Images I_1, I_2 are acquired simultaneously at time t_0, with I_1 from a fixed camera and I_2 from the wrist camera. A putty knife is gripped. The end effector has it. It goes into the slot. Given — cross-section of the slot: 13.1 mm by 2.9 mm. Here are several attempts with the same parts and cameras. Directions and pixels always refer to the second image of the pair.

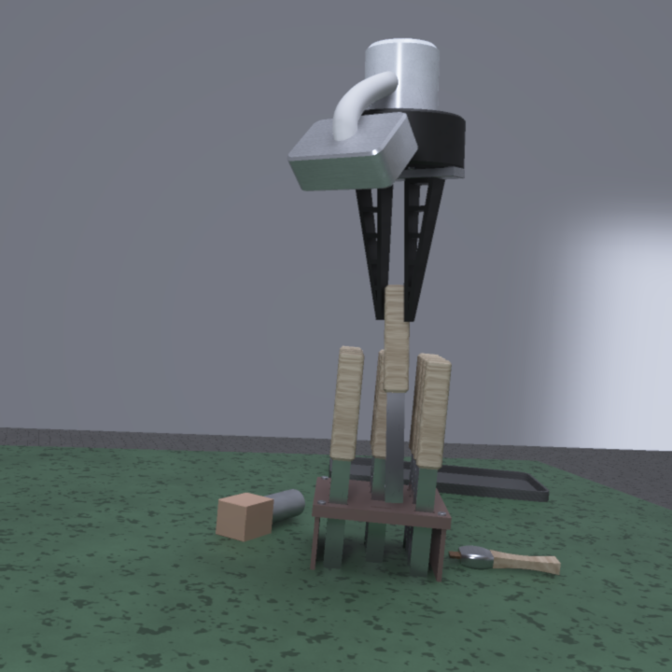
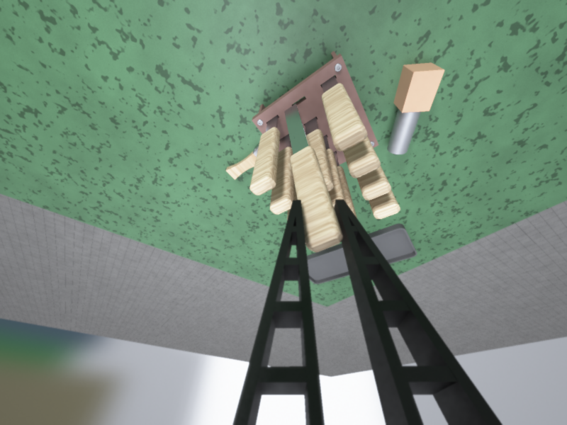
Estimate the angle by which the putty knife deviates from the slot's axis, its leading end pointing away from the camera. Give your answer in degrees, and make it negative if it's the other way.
-3
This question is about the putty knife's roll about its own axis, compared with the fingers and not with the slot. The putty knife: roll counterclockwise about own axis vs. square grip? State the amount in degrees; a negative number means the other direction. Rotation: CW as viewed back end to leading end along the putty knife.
31
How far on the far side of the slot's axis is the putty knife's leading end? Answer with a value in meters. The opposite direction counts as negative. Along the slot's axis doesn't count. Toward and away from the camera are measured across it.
0.003
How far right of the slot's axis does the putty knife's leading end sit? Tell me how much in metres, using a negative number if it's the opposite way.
-0.007
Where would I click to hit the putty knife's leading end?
x=290, y=107
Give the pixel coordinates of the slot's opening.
x=298, y=102

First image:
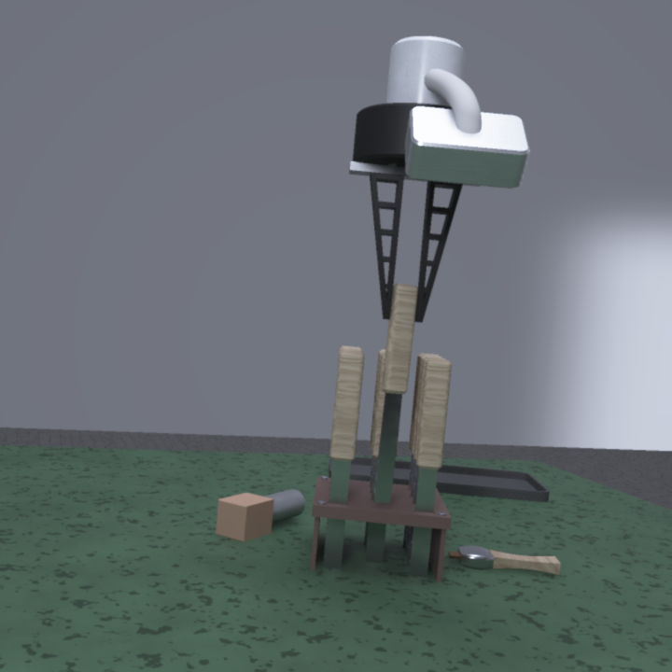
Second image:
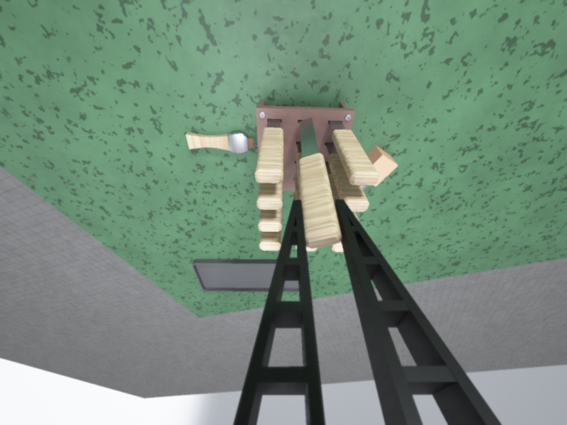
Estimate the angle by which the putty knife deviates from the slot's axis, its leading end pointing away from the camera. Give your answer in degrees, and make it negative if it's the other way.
-2
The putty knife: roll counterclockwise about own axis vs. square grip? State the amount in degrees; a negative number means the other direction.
19
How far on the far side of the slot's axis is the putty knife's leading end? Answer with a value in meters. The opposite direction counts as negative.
-0.002
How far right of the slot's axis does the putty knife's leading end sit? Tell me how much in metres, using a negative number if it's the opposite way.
0.001
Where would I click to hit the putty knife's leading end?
x=305, y=119
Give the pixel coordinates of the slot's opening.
x=304, y=121

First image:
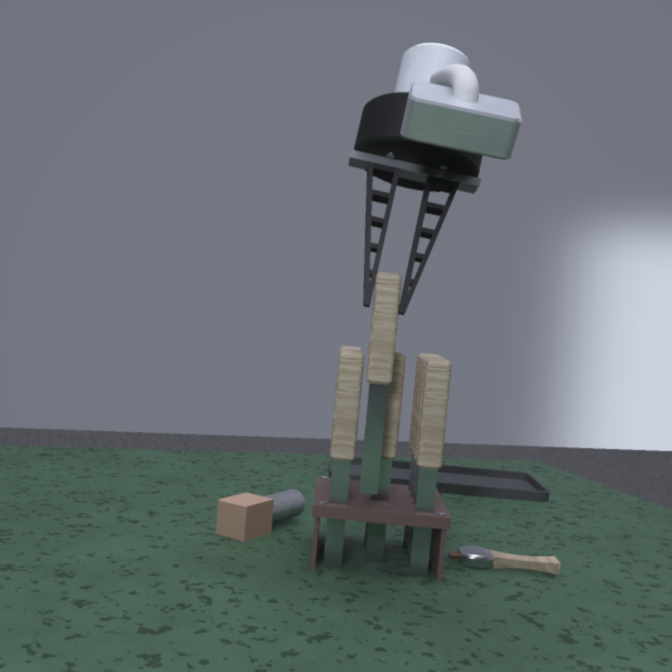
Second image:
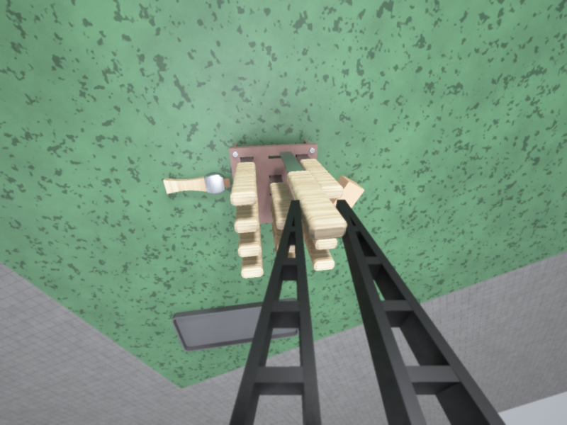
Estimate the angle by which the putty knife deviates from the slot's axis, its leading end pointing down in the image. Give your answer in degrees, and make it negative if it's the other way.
0
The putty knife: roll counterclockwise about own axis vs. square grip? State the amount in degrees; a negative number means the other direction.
1
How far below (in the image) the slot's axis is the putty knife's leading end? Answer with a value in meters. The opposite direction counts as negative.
-0.007
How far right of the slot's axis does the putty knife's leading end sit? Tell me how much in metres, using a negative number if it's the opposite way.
0.009
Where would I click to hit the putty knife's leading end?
x=284, y=152
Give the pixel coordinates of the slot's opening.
x=274, y=157

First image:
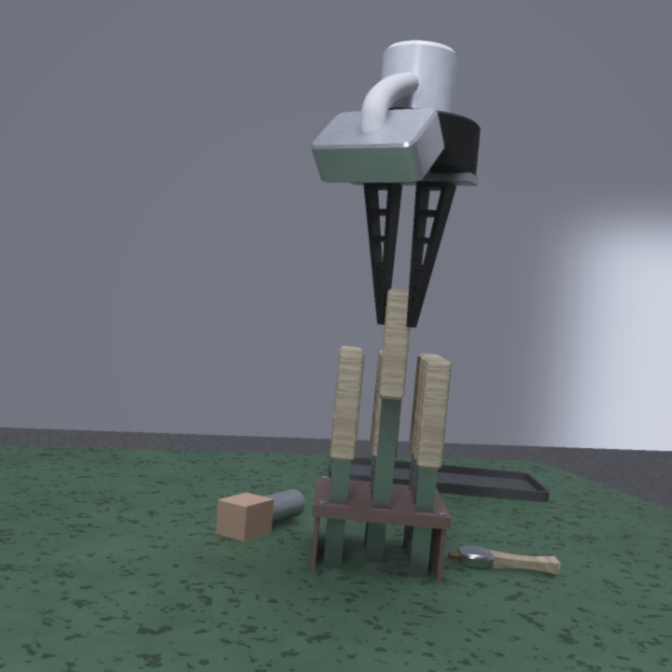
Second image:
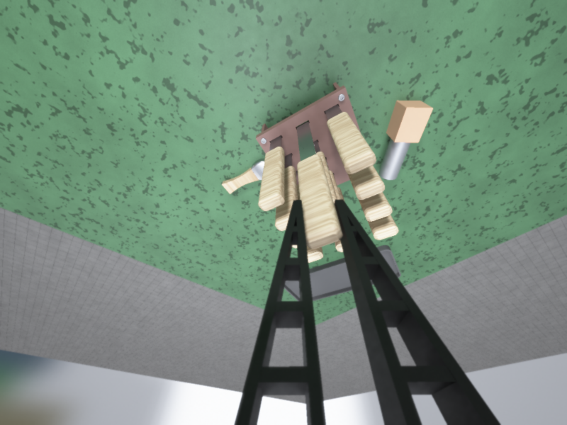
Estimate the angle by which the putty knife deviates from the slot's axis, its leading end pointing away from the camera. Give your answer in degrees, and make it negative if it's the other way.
0
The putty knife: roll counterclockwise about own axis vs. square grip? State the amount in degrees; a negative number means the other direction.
28
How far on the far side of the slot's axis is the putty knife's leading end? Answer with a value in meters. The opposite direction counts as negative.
0.000
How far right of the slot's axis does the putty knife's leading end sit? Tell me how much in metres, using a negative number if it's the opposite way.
0.000
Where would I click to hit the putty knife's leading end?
x=302, y=125
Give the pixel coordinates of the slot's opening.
x=302, y=125
